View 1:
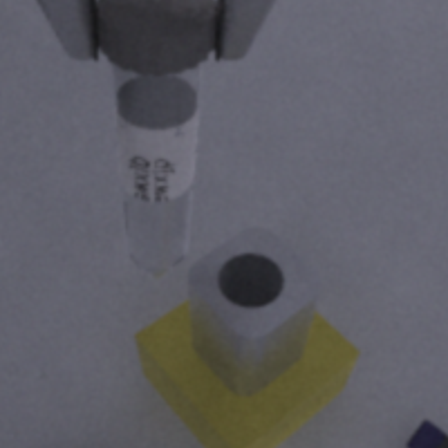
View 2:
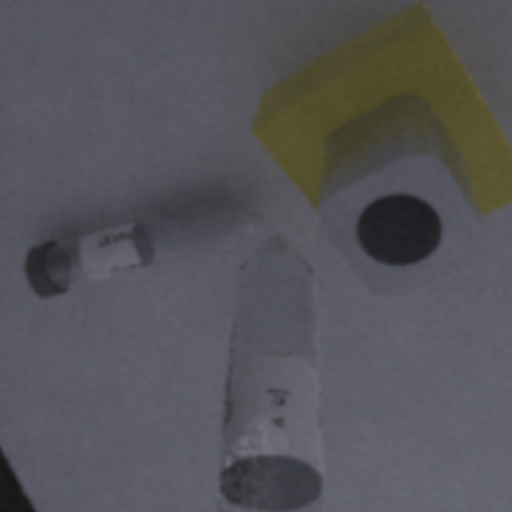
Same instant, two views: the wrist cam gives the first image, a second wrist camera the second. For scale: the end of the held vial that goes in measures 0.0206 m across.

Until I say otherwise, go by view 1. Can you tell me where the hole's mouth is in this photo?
(250, 279)

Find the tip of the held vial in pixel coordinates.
(156, 272)

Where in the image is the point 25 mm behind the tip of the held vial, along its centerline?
(156, 231)

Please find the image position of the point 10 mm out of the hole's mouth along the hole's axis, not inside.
(252, 263)

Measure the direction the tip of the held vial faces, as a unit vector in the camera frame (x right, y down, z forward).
[0.00, 0.62, 0.79]

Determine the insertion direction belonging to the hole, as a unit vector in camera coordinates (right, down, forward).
[0.08, 0.67, 0.74]

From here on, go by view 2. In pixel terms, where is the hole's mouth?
(399, 231)

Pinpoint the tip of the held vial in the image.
(276, 241)

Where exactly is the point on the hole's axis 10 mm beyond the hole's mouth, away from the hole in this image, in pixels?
(400, 249)

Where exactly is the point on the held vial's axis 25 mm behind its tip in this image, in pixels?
(275, 300)

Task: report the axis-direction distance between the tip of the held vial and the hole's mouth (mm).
8.5 mm

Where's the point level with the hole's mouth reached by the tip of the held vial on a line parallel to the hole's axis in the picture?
(279, 226)

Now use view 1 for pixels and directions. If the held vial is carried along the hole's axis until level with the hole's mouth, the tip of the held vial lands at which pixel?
(158, 286)

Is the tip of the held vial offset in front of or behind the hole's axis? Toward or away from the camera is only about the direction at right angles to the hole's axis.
in front

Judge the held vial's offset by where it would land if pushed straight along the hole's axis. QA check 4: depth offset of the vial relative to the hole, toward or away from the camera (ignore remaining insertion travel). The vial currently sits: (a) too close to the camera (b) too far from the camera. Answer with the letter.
a

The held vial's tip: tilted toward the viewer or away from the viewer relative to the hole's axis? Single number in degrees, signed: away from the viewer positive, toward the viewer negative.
+4

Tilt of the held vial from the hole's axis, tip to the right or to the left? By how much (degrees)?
left, 4°

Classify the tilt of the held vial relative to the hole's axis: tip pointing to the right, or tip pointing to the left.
left
